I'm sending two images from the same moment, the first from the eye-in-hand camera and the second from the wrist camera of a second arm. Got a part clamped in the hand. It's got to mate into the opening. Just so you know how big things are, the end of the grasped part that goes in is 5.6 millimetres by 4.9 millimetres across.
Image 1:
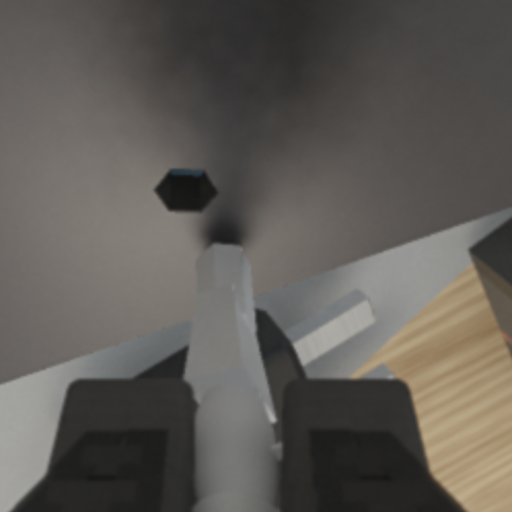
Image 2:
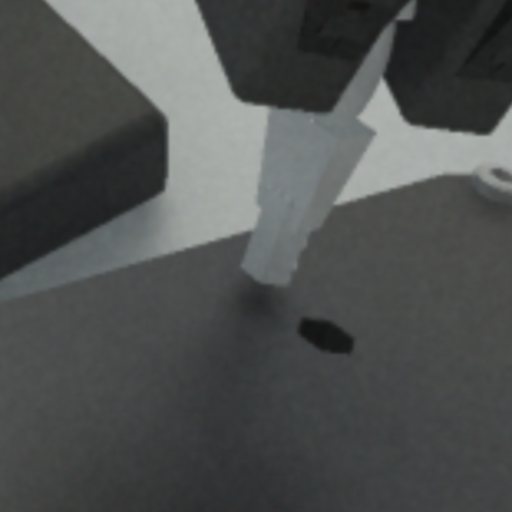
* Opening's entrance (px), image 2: (326,335)
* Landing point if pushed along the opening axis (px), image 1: (222,249)

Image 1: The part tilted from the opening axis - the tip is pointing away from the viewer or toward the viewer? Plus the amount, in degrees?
0 degrees
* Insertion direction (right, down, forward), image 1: [-0.02, -0.71, 0.71]
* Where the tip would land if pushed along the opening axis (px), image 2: (262,285)

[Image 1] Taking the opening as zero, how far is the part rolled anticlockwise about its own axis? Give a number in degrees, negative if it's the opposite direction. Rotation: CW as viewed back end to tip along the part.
-5

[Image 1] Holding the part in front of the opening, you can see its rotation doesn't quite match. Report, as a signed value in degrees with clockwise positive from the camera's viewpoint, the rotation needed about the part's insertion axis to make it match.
-5 degrees

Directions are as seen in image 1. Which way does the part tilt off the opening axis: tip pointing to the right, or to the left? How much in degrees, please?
2 degrees left

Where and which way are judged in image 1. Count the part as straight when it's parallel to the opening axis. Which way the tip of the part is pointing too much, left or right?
It points too much to the left.

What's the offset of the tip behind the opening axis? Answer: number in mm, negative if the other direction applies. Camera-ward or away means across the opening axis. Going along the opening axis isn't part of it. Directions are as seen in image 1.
+7.8

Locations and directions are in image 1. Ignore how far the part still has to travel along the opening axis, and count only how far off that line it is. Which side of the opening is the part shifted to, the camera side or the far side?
The far side, 7.8 mm.
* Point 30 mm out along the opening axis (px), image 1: (180,450)
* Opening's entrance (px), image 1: (186,191)
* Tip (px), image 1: (223,261)
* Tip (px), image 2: (267,271)
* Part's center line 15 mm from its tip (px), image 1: (229,377)
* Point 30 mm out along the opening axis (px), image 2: (440,58)
